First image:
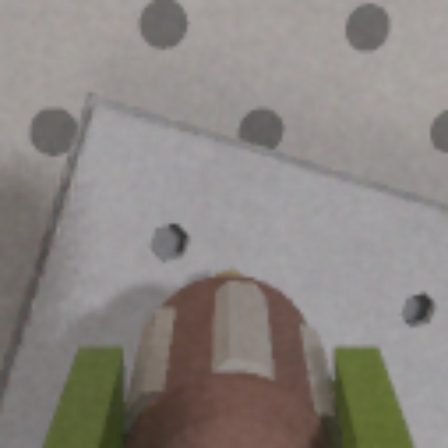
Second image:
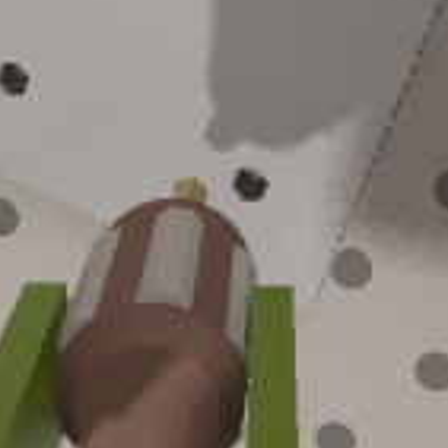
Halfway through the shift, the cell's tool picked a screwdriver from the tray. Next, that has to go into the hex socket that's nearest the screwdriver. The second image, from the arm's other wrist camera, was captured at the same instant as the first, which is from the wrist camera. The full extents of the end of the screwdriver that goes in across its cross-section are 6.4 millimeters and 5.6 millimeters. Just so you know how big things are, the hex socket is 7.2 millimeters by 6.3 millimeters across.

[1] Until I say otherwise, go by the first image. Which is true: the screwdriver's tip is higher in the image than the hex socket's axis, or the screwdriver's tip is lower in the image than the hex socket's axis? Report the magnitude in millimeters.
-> 2.2 mm lower

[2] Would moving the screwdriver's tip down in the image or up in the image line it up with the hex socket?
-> Up

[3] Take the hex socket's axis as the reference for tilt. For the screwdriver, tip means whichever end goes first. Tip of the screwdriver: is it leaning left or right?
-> Right.

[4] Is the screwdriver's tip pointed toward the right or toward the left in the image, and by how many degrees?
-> Toward the right, 14°

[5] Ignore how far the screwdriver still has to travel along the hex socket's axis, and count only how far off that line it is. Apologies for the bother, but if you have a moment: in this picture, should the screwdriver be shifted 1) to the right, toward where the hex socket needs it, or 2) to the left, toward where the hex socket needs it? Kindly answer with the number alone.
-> 2

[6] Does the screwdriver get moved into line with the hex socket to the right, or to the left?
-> left

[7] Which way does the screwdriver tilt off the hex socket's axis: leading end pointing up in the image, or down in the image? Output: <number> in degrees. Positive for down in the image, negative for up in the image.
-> 5
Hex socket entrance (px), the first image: (169, 242)
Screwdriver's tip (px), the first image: (228, 286)
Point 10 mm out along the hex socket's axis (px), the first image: (182, 262)
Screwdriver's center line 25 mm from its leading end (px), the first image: (228, 337)
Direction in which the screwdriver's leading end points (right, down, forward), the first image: [0.00, -0.29, 0.96]
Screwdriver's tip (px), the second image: (189, 193)
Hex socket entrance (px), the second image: (249, 185)
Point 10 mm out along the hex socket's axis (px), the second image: (234, 198)
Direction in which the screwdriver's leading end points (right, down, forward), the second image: [-0.01, -0.32, 0.95]
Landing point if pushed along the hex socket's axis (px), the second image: (217, 171)
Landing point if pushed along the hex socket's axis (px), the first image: (204, 252)
